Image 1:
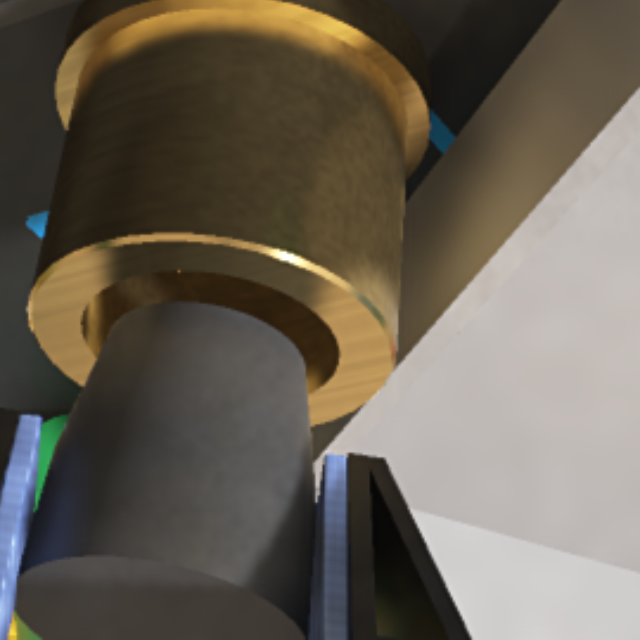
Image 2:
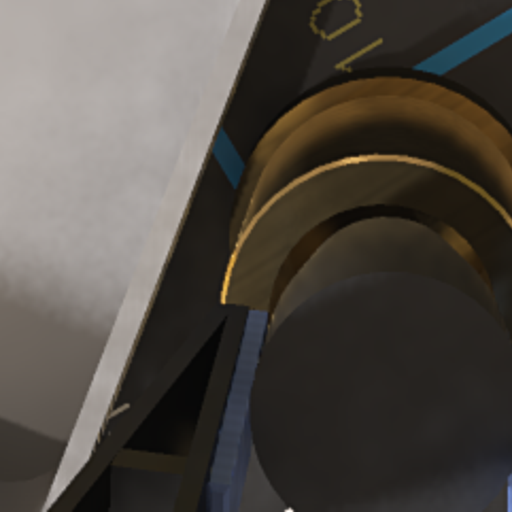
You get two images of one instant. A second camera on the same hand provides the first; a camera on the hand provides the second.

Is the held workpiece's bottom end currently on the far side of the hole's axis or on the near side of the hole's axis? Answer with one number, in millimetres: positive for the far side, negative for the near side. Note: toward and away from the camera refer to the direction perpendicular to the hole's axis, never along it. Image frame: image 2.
-1.5

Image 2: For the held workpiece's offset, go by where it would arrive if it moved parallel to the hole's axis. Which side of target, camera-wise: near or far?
Near.

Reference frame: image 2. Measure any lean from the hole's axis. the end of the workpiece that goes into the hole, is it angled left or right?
left
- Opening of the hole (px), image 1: [209, 342]
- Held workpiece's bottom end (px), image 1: [206, 356]
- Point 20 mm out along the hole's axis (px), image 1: [176, 585]
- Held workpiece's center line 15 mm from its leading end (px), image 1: [174, 532]
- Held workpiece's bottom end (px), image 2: [385, 304]
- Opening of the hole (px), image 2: [382, 318]
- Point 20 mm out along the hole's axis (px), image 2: [376, 412]
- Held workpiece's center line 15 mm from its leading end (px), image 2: [387, 372]
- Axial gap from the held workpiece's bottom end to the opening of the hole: 0.5 mm
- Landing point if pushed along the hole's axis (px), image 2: [385, 302]
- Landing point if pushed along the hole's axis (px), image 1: [206, 351]

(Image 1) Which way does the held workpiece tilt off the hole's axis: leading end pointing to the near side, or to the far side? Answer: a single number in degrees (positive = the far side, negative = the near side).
0.0

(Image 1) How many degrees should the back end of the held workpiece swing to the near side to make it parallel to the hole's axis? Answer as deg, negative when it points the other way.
0.0

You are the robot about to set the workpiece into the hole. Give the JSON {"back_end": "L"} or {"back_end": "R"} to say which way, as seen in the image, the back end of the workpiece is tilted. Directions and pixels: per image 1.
{"back_end": "L"}

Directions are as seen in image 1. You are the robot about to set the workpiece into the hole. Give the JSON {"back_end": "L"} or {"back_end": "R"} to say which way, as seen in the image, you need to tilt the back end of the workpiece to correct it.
{"back_end": "R"}
